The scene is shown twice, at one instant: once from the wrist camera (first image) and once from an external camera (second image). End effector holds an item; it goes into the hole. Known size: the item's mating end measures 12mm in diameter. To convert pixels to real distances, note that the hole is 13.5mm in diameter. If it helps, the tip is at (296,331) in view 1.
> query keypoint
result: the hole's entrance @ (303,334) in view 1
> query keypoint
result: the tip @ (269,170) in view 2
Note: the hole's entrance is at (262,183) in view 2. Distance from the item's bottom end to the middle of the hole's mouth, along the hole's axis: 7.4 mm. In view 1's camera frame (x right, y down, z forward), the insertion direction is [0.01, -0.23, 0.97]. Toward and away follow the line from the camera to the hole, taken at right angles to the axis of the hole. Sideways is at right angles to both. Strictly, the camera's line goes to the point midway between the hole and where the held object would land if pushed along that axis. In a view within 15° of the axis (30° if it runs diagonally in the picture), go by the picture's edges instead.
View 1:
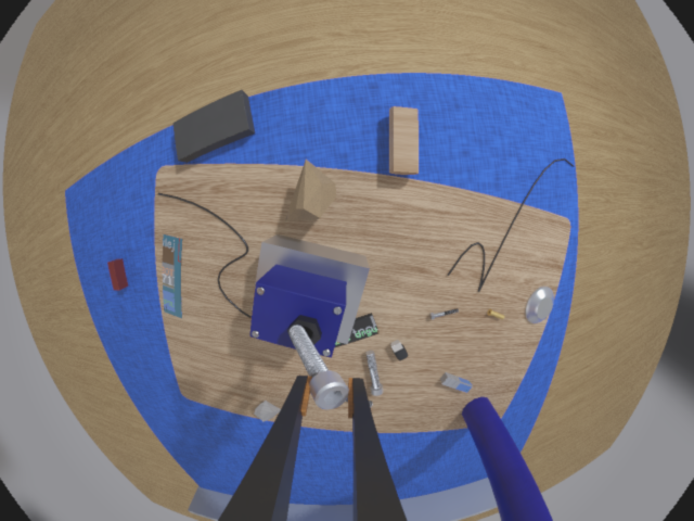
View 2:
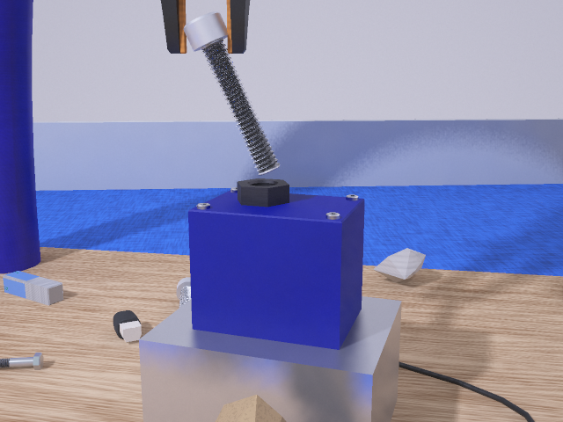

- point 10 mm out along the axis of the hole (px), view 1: (301,341)
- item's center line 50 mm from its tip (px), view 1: (316,368)
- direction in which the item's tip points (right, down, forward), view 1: [-0.40, -0.20, 0.89]
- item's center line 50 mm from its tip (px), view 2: (225,74)
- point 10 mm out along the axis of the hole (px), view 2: (262,163)
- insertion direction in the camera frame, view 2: [0.00, 0.97, 0.23]
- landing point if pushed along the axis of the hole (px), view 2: (269,185)
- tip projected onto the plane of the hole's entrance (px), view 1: (298,327)
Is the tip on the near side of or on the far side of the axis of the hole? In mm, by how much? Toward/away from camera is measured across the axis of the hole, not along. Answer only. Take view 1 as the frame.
near side, 5 mm
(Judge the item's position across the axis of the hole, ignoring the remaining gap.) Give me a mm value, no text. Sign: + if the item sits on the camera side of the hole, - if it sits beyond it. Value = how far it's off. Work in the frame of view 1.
5
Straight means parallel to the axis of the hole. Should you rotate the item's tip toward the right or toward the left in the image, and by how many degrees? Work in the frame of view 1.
Toward the right, 22°
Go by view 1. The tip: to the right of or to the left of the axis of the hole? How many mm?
left, 6 mm
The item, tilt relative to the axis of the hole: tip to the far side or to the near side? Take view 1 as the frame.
far side
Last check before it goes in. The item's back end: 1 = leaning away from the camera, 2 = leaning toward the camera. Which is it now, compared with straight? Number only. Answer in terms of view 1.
2
